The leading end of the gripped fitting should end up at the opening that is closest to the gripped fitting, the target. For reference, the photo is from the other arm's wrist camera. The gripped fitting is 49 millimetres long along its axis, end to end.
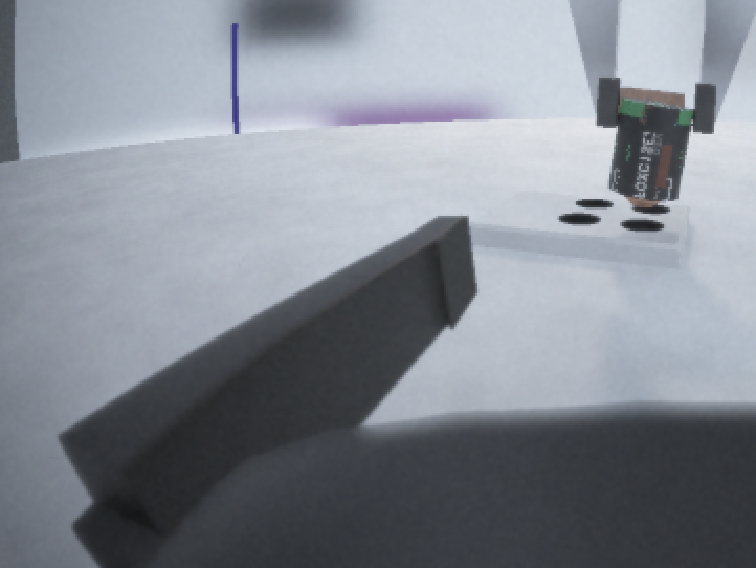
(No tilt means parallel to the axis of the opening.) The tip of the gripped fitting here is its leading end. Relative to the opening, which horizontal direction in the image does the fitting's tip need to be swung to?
Right
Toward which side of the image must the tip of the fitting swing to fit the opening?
Right
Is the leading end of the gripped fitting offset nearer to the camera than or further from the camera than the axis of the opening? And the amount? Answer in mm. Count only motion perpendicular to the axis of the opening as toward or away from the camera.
Can't tell exactly from this view: somewhere between 9.0 mm nearer and 6.0 mm further. I'd look again from closer, or from another side.
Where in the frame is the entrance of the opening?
[642, 225]
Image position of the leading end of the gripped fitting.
[640, 204]
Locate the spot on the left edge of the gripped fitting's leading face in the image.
[630, 203]
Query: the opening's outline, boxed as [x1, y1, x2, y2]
[622, 219, 662, 231]
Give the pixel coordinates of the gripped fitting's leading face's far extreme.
[641, 202]
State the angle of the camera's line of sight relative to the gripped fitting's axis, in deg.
76 degrees
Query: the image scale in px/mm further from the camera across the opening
0.6
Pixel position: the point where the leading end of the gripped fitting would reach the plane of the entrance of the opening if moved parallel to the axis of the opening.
[639, 226]
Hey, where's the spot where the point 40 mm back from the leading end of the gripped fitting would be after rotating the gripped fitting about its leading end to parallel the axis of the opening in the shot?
[645, 121]
